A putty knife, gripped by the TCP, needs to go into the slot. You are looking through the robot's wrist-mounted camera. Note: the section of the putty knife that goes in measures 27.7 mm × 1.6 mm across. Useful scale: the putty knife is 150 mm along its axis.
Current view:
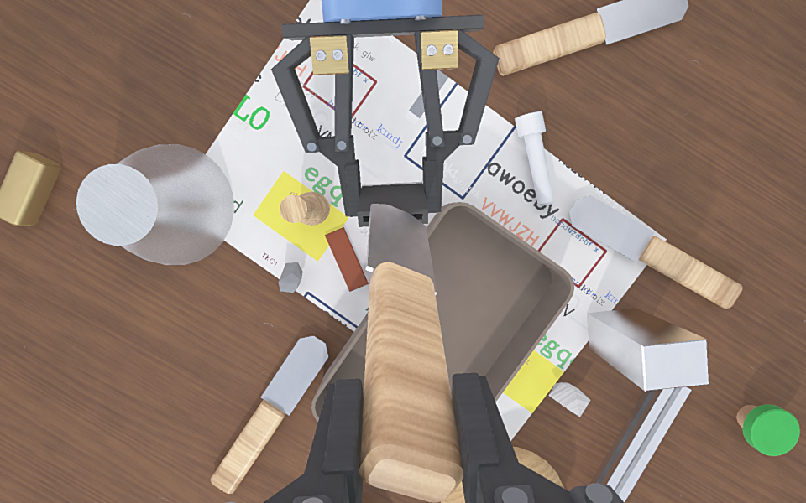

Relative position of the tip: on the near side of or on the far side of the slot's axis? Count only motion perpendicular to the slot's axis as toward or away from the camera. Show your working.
Tip at [398, 209], slot at [392, 217]
Gap along the axis ≈ 0.3 mm
Pushed straight in, it lands at [398, 209]
Its miss has a component of 8.3 px to the near side
Scale that way ≈ 1.94 px/mm
Offset = 8.3 / 1.94 = 4.3 mm
=> near side

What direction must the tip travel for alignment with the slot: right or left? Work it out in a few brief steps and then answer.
Tip at [398, 209], slot at [392, 217]
Gap along the axis ≈ 0.3 mm
Pushed straight in, it lands at [398, 209]
Its miss has a component of 5.5 px right
Scale that way ≈ 2.07 px/mm
Offset = 5.5 / 2.07 = 2.7 mm
=> left

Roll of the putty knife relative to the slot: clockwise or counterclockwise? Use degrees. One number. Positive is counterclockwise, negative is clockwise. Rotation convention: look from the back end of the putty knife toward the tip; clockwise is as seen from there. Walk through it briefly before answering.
Across its tip, its midline runs from [387, 205] to [408, 214]
Matched to the slot, that would run from [386, 210] to [409, 209]
So it's rolled about 27° clockwise
=> -27

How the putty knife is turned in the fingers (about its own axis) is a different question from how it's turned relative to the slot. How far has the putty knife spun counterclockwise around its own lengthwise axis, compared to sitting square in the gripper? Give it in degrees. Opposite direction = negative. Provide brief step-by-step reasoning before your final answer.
Across its tip, its midline runs from [387, 205] to [408, 214]
Square in the fingers, that would run from [386, 210] to [409, 209]
So it's rolled about 27° clockwise
=> -27

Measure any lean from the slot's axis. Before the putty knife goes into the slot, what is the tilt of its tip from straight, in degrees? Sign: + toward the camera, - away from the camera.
+2°

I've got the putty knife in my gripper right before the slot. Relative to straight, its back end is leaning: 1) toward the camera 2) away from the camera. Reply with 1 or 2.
2
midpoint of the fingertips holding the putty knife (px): [408, 400]
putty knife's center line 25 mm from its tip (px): [399, 231]
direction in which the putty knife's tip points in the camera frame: [-0.03, -0.46, 0.89]
